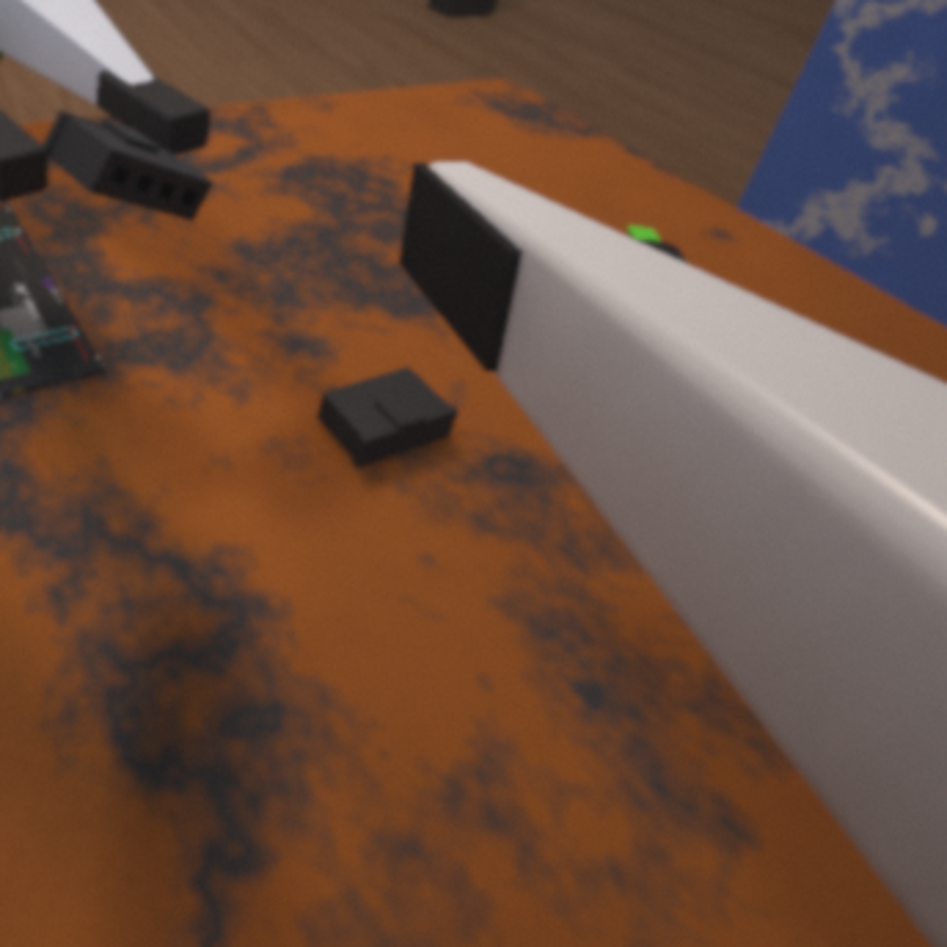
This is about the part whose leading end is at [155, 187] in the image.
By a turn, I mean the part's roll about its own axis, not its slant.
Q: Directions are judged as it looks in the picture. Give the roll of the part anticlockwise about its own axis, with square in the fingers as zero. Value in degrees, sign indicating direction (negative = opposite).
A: -29

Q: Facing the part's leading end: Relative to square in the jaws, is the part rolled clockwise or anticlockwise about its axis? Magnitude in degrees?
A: 29 degrees clockwise
